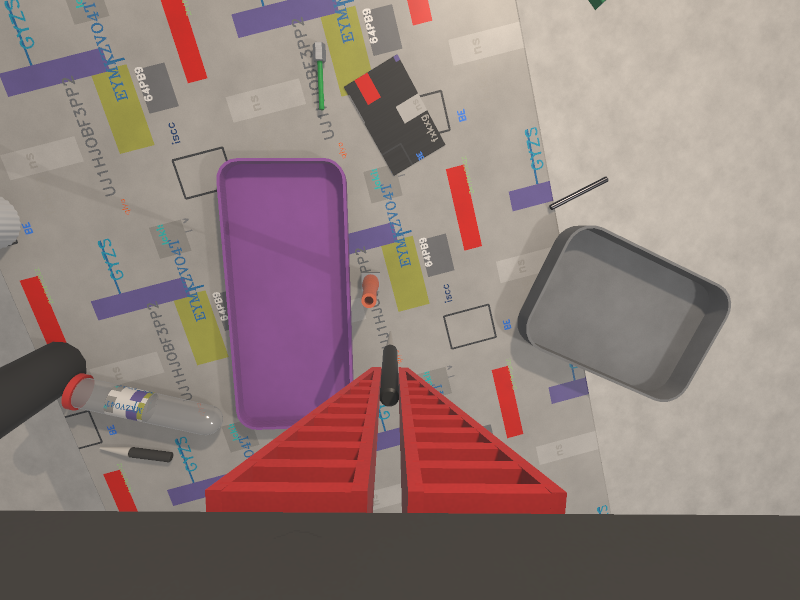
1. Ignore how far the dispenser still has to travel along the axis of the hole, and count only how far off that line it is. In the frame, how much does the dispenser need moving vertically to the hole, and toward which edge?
17 mm, toward the top edge
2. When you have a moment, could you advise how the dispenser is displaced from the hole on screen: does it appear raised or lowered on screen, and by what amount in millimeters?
Lowered, 17 mm
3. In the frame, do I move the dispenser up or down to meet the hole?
up
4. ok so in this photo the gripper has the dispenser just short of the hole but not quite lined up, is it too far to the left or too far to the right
too far to the right
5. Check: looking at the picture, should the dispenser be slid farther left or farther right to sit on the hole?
Farther left
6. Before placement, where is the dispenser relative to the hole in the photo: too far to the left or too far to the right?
It's too far to the right.
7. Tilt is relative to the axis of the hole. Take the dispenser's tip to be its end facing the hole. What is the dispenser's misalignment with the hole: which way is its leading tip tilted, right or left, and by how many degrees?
Right, 2 degrees
